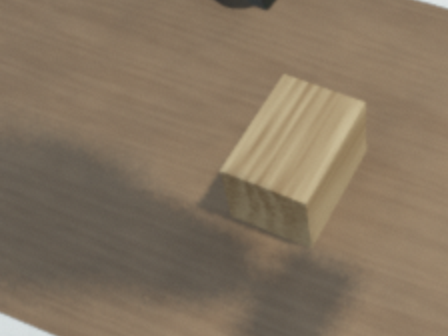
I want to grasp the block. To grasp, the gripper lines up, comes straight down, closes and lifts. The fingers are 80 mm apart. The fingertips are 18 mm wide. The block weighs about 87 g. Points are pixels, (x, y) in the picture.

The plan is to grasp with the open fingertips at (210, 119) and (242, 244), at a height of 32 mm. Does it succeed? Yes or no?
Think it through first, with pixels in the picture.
Way in: clear.
The fingers overlap it by 11 mm from their tips.
They meet a corner or a slope.
That's too steep for friction to hold.
Answer: No
